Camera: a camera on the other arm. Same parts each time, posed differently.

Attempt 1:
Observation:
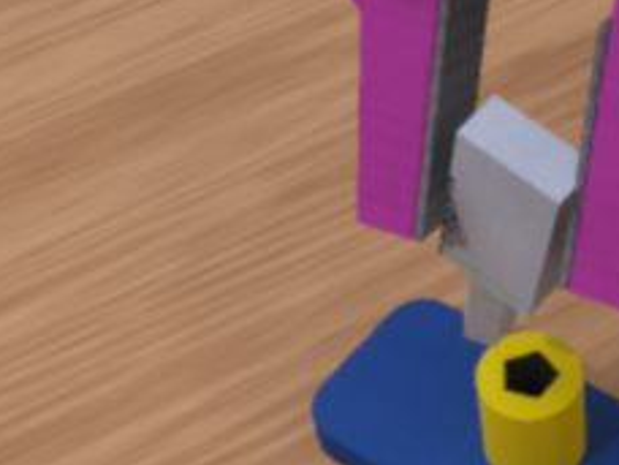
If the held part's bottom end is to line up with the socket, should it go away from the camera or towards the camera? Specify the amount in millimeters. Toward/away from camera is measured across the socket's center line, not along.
0 mm

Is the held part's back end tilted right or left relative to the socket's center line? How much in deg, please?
Right, 9.1°
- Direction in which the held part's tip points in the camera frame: [-0.14, 0.57, 0.81]
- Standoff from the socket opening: 12 mm

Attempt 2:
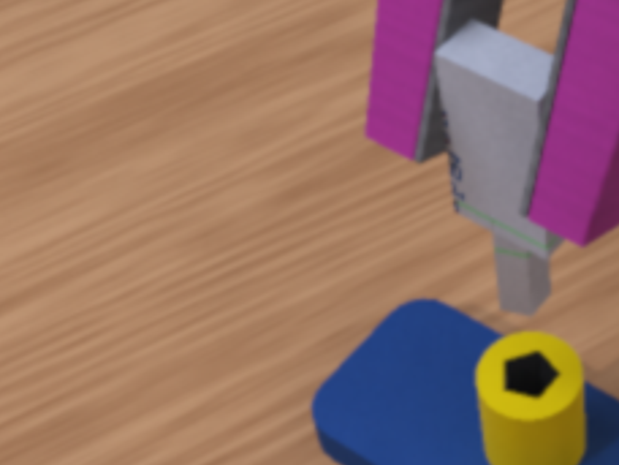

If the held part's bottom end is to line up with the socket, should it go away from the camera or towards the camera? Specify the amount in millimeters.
0 mm

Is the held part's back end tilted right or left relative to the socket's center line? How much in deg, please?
0.0°
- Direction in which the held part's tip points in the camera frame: [0.04, 0.71, 0.70]
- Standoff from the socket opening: 16 mm

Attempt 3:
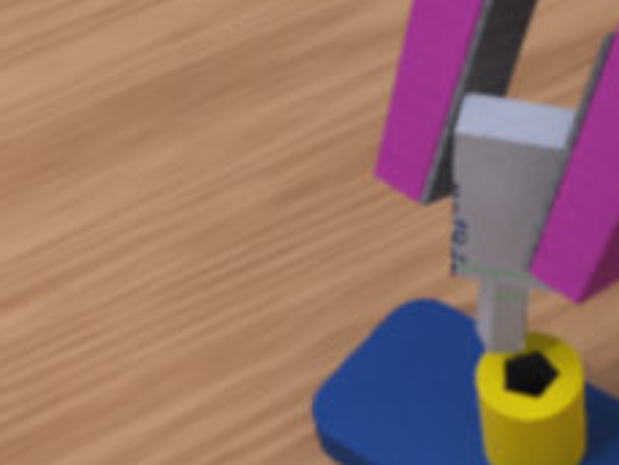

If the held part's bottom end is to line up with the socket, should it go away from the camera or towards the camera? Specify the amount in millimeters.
Towards, 4 mm

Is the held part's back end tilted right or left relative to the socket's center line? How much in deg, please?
Right, 6.1°
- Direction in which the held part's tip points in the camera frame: [-0.07, 0.71, 0.70]
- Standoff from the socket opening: 3 mm

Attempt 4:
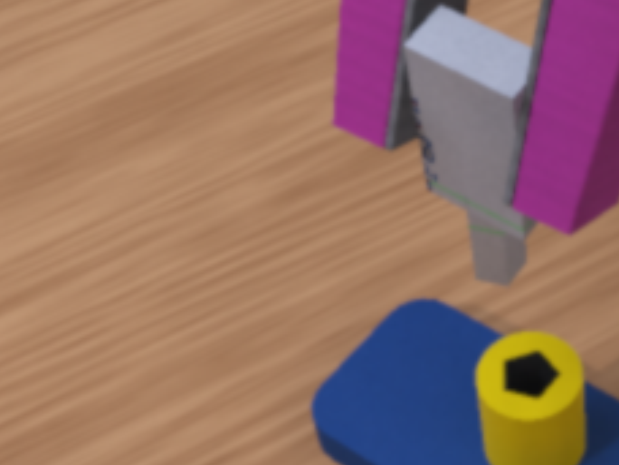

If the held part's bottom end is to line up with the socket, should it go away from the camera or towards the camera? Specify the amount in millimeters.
Towards, 1 mm
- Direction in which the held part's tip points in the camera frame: [0.03, 0.62, 0.78]
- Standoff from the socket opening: 21 mm

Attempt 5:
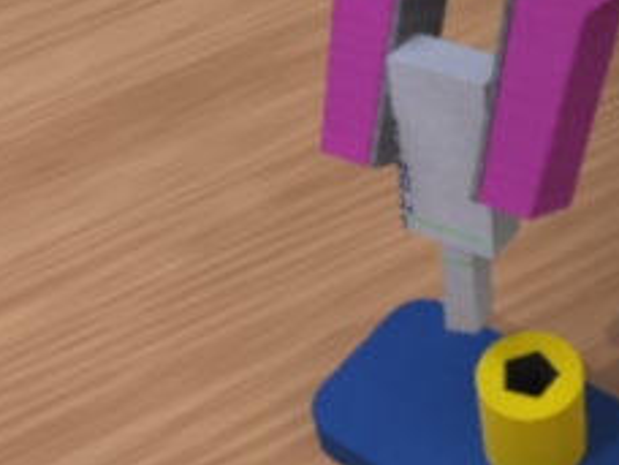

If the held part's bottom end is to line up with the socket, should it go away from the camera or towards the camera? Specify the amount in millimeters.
Towards, 6 mm

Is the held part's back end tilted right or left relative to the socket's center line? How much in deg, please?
Right, 2.2°
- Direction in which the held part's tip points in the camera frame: [0.02, 0.83, 0.55]
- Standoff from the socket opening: 5 mm

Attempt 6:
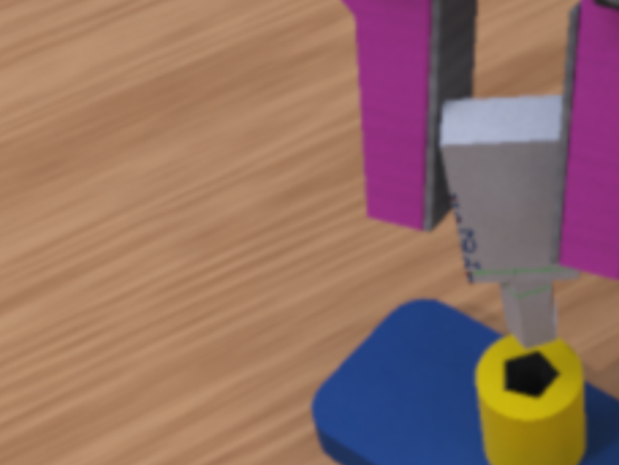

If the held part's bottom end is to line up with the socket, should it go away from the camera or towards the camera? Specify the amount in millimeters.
Towards, 1 mm

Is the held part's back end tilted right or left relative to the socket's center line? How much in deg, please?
Left, 2.5°
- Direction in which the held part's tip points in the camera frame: [0.08, 0.67, 0.74]
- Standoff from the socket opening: 8 mm

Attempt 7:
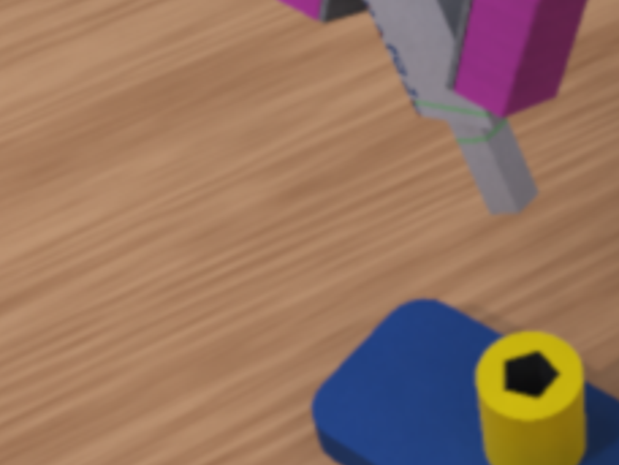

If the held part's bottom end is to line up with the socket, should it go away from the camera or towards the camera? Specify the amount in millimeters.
Towards, 11 mm

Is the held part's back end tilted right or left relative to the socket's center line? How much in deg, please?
Left, 16.1°
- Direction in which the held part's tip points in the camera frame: [0.33, 0.80, 0.50]
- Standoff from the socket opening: 23 mm

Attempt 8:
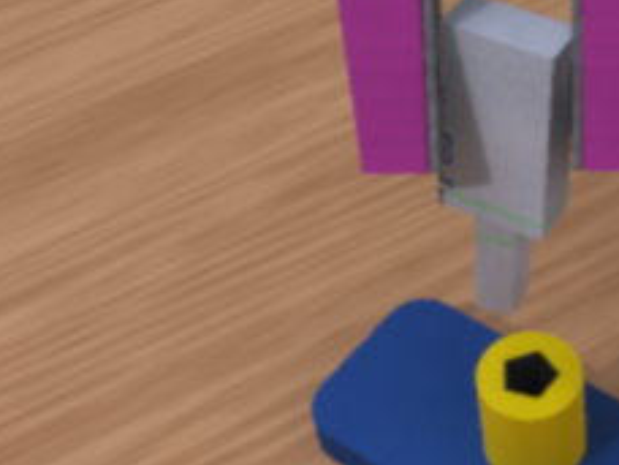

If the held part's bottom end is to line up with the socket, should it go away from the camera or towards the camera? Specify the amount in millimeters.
Away, 2 mm

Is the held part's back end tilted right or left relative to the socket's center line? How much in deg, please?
Right, 5.5°
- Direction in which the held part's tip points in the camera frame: [-0.05, 0.79, 0.62]
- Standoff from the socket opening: 19 mm
